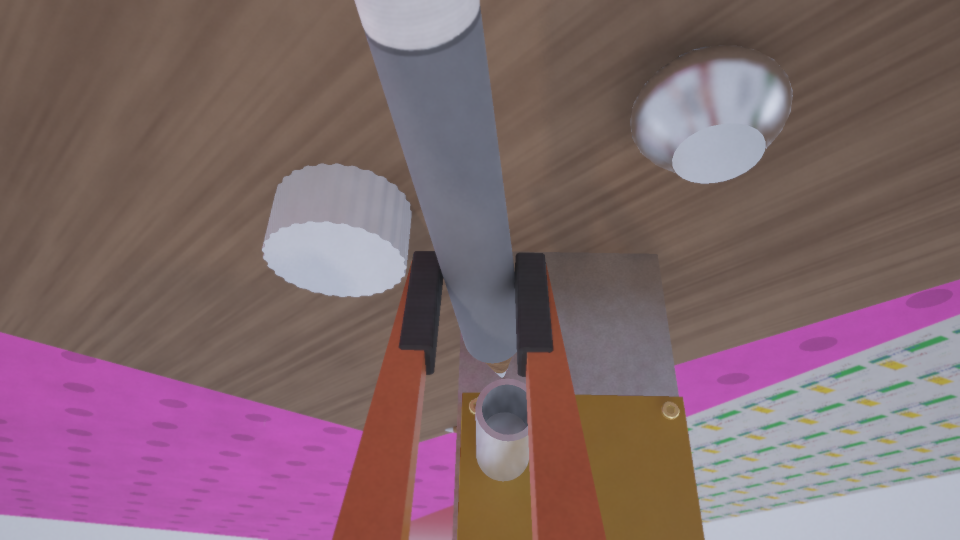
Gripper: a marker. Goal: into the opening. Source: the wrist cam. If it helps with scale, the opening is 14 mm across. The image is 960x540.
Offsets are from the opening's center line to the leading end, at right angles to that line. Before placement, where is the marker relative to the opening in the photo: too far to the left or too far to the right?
It's too far to the left.
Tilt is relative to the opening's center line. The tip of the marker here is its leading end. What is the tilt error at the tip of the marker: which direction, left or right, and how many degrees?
Right, 6°
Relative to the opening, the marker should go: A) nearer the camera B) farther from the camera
A
